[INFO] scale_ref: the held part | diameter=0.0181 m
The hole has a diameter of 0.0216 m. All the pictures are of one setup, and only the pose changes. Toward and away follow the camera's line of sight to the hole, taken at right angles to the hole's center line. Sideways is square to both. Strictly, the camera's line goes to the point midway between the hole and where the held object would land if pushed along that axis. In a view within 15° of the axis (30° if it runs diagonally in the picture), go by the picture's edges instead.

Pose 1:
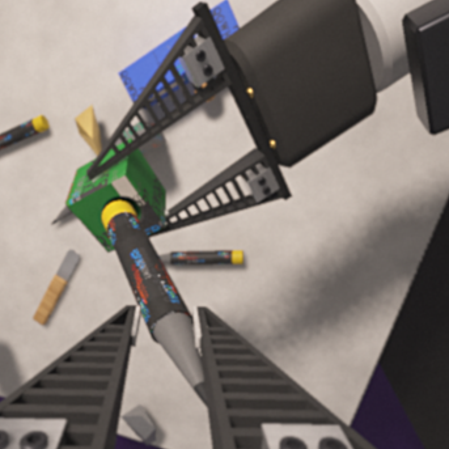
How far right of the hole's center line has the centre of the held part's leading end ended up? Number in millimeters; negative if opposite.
-3.0

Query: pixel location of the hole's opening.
(123, 213)

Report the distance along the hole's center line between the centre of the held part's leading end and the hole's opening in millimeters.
22.1 mm

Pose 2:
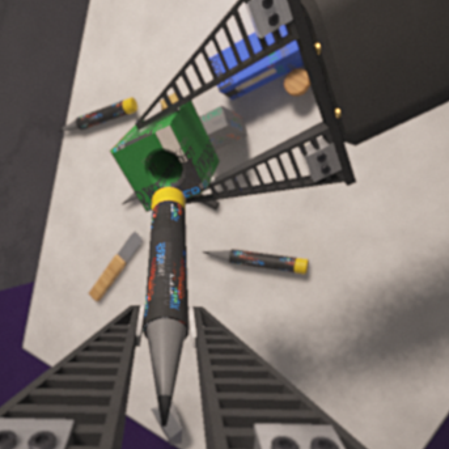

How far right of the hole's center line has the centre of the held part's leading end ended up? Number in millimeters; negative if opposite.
11.6

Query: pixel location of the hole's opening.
(164, 168)

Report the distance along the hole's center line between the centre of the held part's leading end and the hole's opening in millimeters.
27.4 mm

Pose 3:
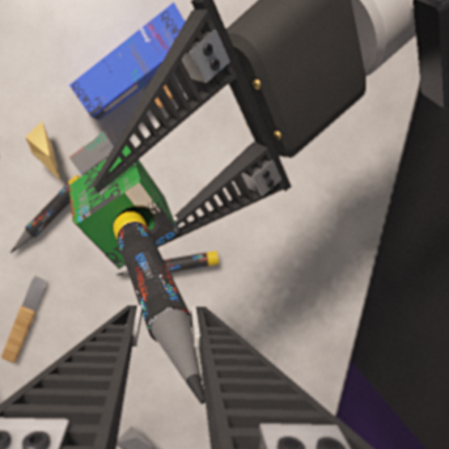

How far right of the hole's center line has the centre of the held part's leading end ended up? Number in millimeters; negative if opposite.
-4.6

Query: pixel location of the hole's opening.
(137, 224)

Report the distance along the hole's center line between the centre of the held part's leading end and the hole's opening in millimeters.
1.7 mm

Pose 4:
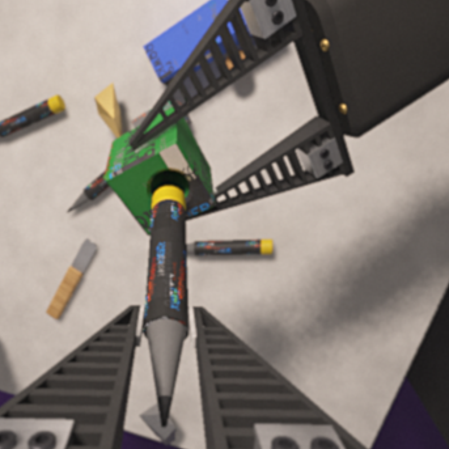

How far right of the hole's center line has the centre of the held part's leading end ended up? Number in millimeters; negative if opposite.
-0.4

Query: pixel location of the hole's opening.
(169, 189)

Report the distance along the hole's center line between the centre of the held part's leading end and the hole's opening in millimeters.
1.8 mm
